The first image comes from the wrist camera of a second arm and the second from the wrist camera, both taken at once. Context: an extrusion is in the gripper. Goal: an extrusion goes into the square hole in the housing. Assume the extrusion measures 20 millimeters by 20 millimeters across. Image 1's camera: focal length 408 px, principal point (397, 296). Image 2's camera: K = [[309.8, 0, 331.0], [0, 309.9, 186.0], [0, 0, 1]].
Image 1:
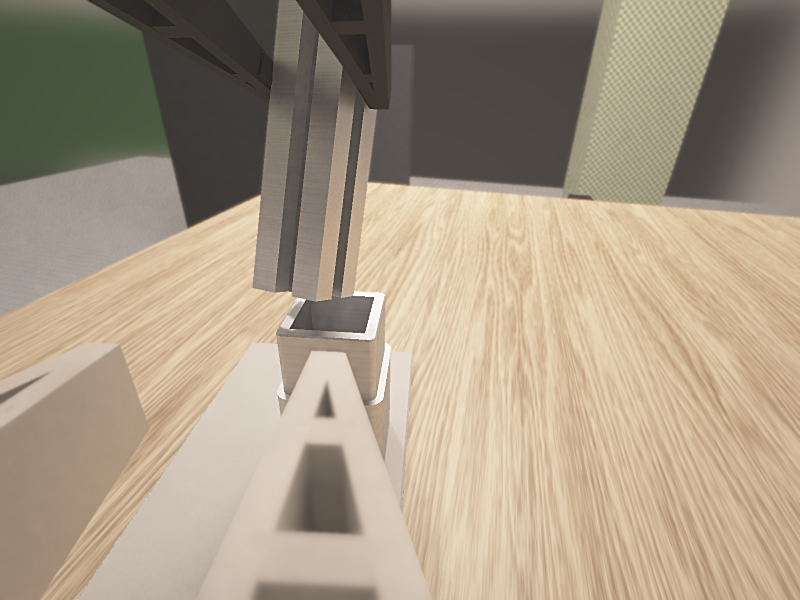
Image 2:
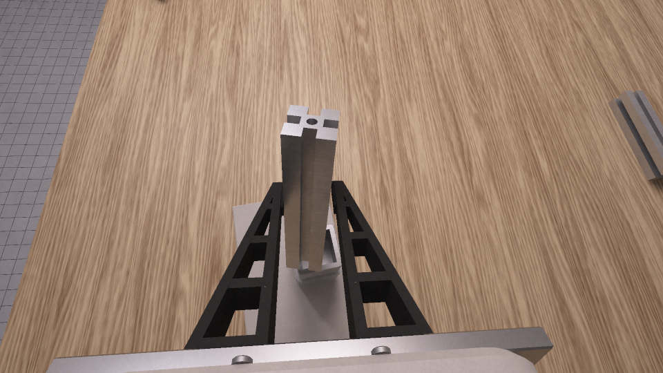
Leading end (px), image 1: (305, 292)
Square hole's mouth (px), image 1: (335, 311)
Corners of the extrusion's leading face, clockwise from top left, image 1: (252, 288), (297, 284), (353, 295), (315, 301)
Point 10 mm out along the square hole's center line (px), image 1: (333, 281)
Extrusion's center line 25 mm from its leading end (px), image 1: (315, 202)
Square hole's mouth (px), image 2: (316, 248)
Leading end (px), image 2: (306, 254)
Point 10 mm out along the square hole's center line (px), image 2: (317, 245)
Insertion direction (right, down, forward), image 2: [-0.08, 0.38, 0.92]
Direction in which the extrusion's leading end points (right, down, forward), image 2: [-0.08, 0.70, 0.71]
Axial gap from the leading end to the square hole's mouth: 8 mm
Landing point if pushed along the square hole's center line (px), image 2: (306, 256)
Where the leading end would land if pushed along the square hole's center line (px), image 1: (307, 316)

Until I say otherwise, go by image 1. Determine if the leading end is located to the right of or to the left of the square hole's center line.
Left

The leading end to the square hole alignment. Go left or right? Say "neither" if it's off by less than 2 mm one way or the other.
Right

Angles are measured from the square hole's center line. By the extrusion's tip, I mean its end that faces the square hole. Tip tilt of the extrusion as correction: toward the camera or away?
As correction, the tip should be tilted 19° away from the camera.

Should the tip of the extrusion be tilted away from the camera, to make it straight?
Yes

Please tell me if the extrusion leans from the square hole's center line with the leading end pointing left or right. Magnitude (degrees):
11° left

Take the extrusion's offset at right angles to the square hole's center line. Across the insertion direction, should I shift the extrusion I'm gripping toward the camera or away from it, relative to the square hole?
I should shift it away from the camera.

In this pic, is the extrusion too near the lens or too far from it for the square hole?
Too near

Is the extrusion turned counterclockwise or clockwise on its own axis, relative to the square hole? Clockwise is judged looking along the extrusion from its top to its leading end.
Clockwise

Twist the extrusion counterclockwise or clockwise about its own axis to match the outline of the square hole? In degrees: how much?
19° counterclockwise

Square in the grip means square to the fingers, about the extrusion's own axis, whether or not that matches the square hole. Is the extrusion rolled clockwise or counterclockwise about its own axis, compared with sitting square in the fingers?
Clockwise

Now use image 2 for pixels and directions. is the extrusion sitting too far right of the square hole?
no

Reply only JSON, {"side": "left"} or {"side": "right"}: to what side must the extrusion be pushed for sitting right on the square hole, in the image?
{"side": "right"}
